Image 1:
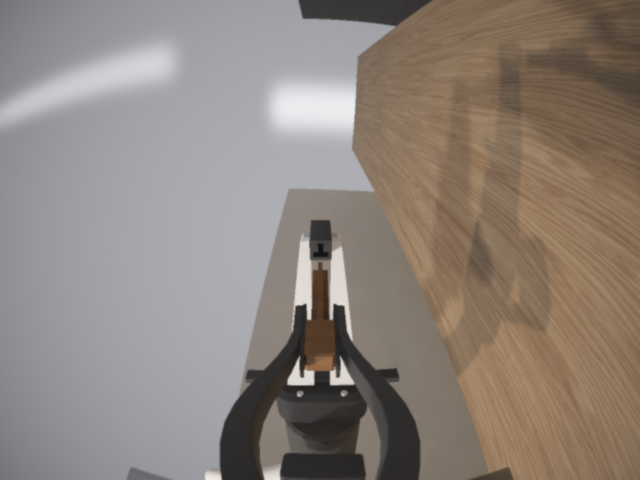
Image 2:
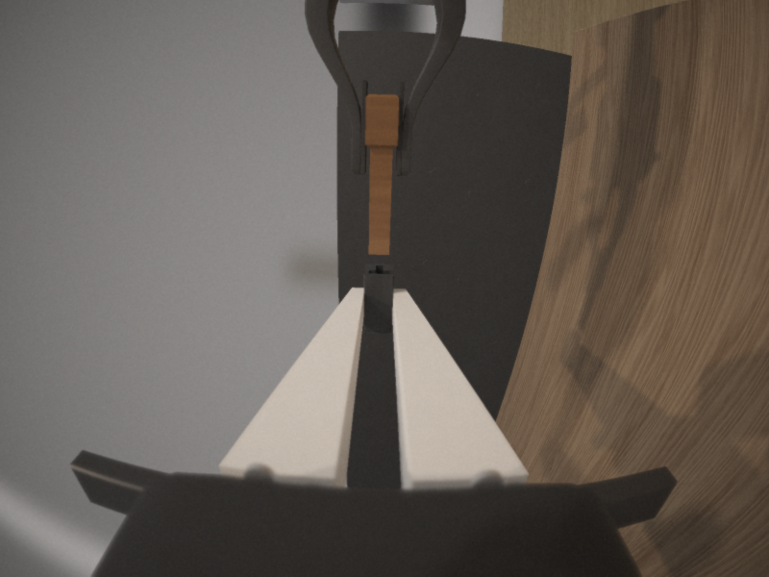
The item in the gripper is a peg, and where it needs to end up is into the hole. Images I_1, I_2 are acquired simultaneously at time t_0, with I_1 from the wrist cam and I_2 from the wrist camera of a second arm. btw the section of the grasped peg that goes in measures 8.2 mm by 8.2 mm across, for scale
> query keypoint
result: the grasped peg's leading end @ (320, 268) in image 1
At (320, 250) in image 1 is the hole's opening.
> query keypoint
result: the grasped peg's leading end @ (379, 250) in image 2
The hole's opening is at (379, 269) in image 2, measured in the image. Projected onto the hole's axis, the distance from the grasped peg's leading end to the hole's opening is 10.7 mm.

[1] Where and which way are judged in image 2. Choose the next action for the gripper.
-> Tilt the peg's back end 3 degrees away from the camera, pivoting on its tip. Shift the peg 5 mm away from the camera. Then push it straight in.
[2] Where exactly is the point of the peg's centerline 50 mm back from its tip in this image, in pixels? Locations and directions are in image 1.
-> (320, 339)
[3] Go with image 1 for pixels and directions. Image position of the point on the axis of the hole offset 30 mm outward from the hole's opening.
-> (320, 282)
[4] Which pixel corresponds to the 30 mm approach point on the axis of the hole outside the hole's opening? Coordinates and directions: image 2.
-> (381, 202)
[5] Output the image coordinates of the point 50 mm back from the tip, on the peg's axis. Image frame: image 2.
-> (382, 127)
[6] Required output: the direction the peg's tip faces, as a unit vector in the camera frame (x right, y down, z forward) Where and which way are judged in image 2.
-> [-0.02, 0.86, 0.50]
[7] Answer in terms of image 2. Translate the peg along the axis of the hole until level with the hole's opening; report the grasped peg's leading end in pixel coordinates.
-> (378, 274)
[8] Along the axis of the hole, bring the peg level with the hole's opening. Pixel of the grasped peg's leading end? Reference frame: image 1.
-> (320, 258)
